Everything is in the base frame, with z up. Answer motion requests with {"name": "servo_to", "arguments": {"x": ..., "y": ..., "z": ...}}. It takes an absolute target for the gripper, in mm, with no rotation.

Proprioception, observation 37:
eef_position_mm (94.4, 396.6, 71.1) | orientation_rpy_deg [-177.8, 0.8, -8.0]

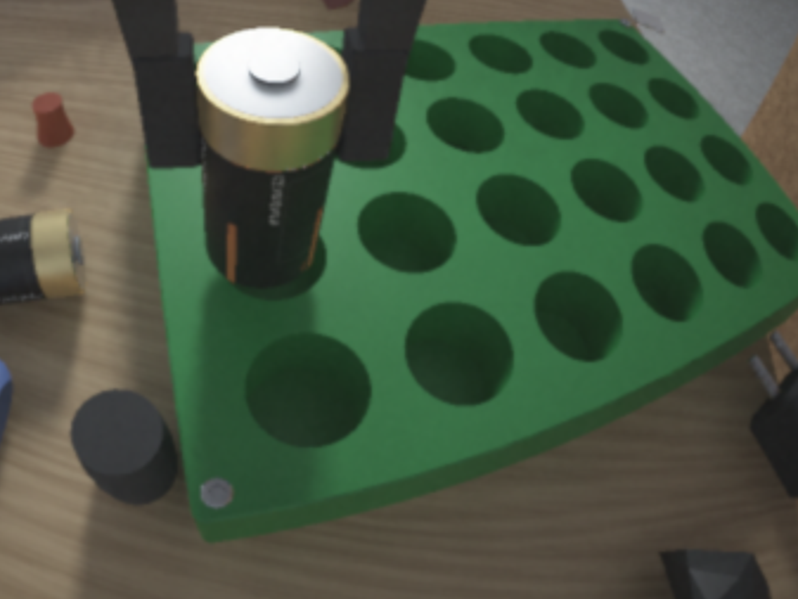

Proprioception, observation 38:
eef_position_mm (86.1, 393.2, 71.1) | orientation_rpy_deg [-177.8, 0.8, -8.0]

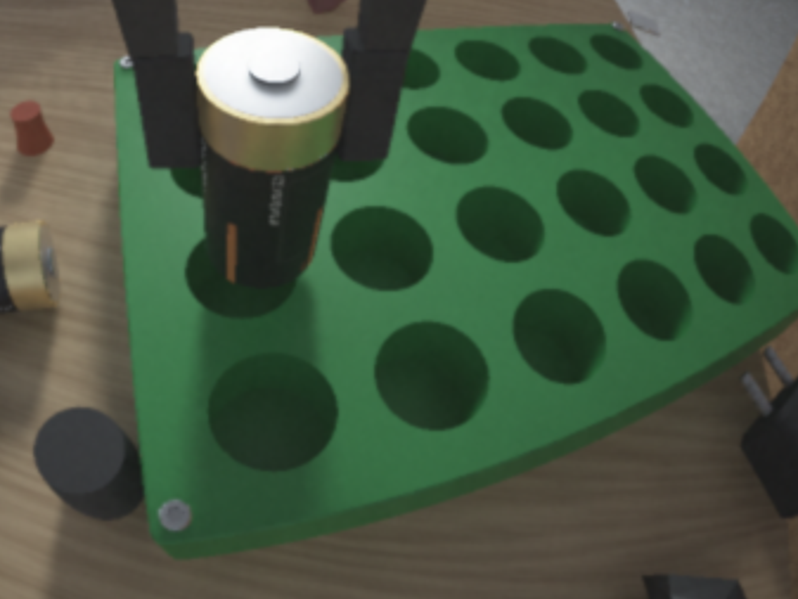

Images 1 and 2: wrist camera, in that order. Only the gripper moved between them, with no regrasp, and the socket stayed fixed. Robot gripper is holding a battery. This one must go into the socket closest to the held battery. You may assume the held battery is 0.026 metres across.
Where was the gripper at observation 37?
(94.4, 396.6, 71.1)

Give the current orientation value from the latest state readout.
[-177.8, 0.8, -8.0]
